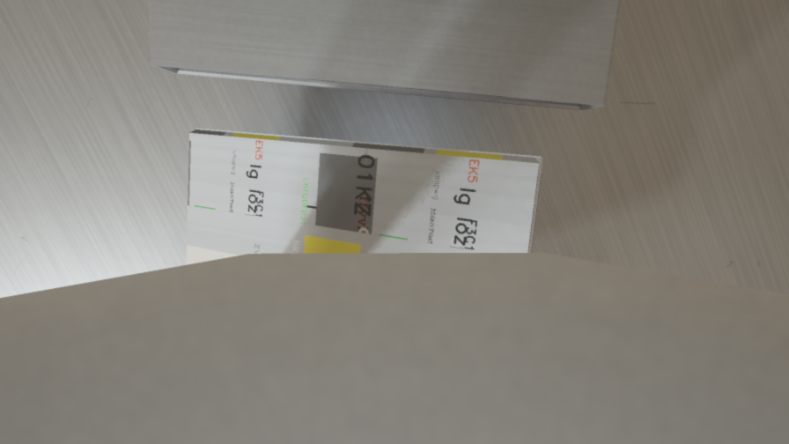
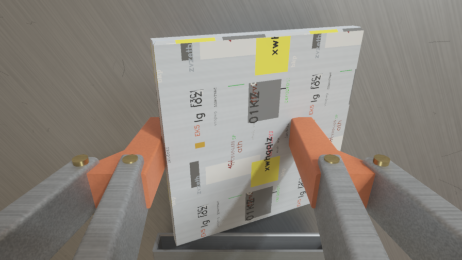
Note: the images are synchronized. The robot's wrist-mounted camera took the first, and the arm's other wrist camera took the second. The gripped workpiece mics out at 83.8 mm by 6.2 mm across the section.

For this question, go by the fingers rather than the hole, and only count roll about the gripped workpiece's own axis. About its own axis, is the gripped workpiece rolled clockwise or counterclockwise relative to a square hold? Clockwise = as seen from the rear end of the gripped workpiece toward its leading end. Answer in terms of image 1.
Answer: Counterclockwise
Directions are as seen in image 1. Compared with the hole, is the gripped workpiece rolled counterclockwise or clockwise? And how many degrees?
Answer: Counterclockwise, 23°
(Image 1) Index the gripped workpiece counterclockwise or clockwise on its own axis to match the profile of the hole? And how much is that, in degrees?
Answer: Clockwise, 23°
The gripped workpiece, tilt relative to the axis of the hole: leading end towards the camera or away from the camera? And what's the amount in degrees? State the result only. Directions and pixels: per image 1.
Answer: 0°
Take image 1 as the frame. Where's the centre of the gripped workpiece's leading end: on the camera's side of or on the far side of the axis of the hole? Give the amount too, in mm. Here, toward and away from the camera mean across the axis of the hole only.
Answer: Far side, 6.4 mm
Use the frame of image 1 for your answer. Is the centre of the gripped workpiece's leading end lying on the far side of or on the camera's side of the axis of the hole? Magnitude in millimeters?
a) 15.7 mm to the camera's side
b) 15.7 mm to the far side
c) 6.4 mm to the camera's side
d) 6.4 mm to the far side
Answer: d
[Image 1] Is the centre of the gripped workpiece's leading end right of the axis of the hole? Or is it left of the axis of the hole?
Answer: Left
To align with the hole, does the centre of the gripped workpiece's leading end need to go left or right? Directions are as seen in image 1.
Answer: Right
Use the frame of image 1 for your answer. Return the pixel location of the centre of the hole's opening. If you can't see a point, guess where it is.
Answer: (379, 88)
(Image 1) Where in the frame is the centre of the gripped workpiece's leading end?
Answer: (346, 140)
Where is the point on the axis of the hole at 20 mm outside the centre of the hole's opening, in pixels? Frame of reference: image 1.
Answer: (372, 185)
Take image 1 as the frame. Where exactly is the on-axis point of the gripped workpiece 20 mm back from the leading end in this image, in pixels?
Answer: (339, 229)
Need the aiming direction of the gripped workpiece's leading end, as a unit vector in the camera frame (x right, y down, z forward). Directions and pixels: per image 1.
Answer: [0.09, -0.99, -0.14]
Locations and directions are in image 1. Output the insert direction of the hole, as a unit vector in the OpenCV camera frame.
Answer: [0.09, -0.99, -0.14]
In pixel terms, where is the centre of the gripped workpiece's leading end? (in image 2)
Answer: (259, 216)
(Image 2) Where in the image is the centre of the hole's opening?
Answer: (245, 241)
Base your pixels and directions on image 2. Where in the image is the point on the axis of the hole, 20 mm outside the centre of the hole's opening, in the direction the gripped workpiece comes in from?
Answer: (246, 210)
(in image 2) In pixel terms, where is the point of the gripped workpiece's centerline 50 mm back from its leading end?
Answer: (264, 124)
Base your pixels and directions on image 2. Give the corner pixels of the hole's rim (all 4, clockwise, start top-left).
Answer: (160, 235), (330, 235), (335, 248), (156, 248)
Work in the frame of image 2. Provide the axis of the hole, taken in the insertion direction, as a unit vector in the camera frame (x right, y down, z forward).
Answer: [0.00, 0.89, 0.45]
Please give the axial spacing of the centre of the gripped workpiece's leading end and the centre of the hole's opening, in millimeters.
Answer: 11.0 mm
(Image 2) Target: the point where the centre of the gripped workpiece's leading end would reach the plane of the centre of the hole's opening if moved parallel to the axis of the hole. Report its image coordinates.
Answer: (258, 232)
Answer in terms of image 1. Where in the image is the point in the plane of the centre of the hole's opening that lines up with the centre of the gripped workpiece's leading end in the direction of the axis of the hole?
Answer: (349, 89)
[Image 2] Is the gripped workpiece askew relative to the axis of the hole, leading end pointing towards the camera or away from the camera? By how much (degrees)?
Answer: 0°
